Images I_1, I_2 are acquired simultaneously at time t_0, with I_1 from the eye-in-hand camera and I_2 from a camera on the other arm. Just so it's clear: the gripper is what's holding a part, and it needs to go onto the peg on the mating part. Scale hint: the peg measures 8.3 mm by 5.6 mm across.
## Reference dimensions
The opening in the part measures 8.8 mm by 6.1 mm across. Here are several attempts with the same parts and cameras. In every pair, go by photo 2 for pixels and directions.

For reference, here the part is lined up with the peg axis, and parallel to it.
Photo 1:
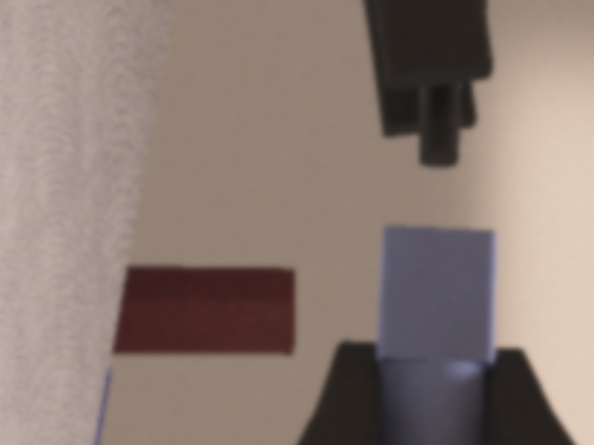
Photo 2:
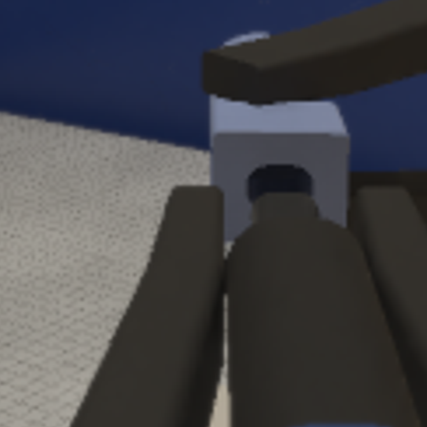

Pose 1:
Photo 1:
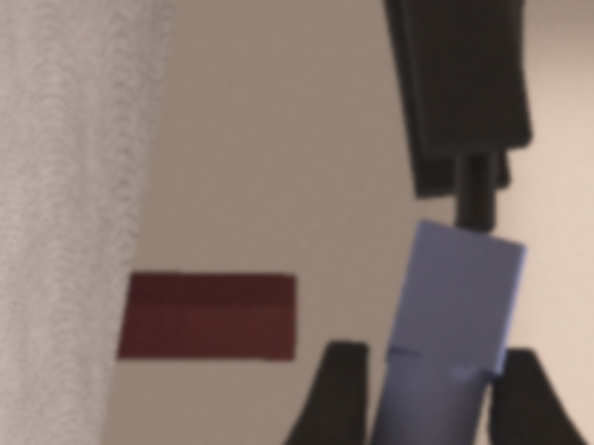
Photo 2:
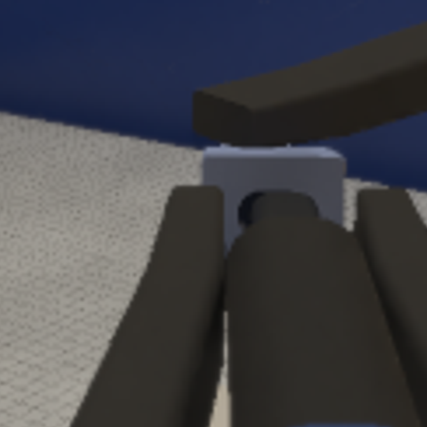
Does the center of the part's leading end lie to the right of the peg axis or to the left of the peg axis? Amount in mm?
1.4 mm left
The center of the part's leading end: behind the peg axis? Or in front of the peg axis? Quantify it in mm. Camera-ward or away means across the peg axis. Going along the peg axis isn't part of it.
0.5 mm behind
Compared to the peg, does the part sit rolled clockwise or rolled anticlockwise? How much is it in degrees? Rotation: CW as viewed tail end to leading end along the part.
0°
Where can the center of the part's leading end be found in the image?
(273, 215)
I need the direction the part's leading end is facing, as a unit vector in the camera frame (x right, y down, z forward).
[0.07, -0.02, -1.00]

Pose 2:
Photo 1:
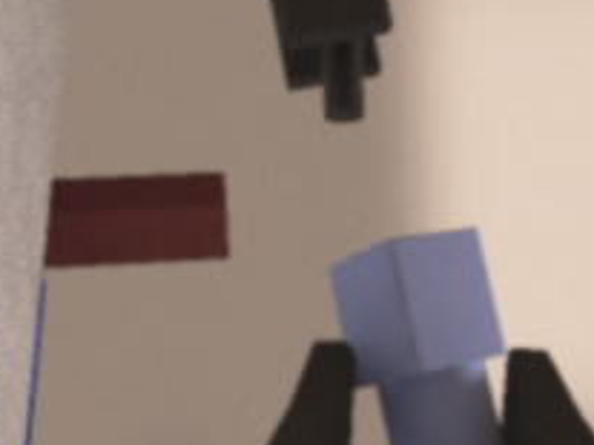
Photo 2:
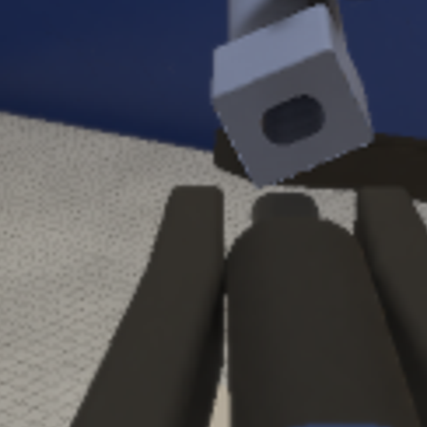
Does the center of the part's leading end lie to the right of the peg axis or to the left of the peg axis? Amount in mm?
3.6 mm right
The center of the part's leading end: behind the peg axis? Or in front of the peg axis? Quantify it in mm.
6.7 mm in front
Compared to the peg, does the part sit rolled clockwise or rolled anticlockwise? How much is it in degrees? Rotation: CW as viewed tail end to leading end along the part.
26° clockwise
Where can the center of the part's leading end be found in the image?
(293, 120)
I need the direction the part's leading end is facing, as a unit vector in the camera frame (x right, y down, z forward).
[0.05, 0.36, -0.93]

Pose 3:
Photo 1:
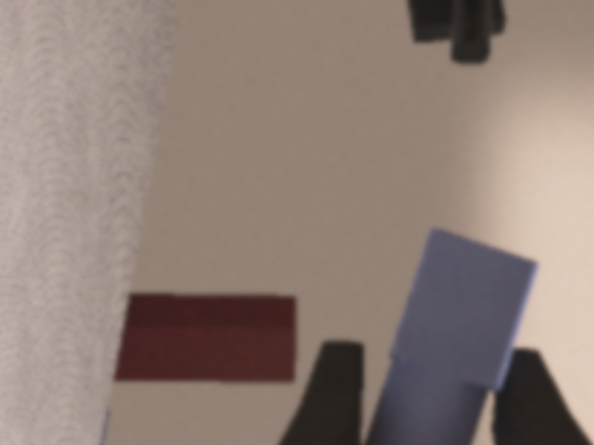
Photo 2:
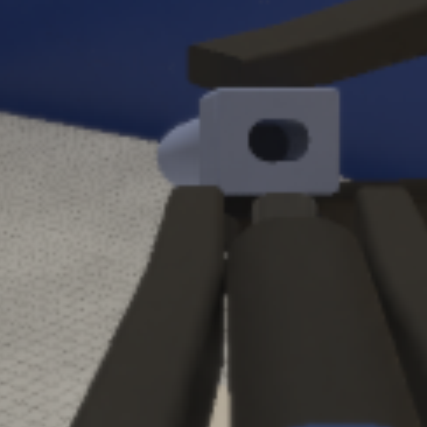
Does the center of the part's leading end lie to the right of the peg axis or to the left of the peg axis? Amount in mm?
1.1 mm right
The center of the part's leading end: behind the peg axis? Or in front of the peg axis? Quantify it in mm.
1.8 mm in front
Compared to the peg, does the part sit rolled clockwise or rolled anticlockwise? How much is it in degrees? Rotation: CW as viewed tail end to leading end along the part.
0°
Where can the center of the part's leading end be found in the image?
(278, 140)
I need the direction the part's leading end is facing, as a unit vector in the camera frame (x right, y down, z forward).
[0.21, -0.10, -0.97]

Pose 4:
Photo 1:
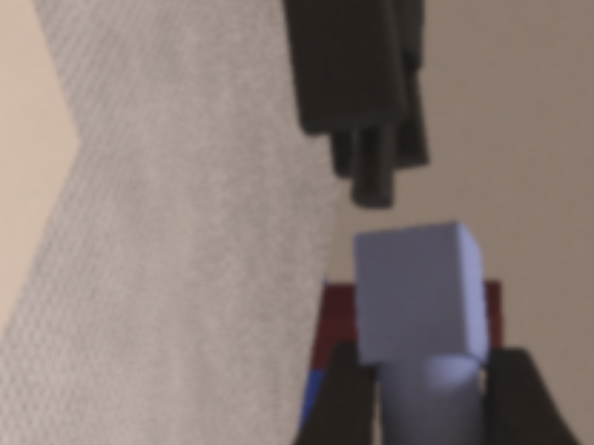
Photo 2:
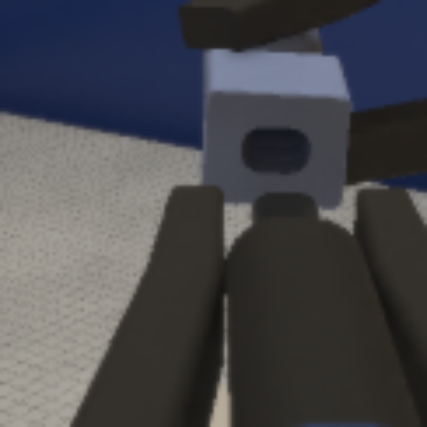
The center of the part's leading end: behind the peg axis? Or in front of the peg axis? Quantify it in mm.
6.7 mm in front
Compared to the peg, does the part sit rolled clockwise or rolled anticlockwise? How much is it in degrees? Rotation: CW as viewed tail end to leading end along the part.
3° anticlockwise
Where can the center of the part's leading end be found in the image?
(276, 150)
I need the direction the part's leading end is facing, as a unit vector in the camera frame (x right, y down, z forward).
[0.07, 0.28, -0.96]
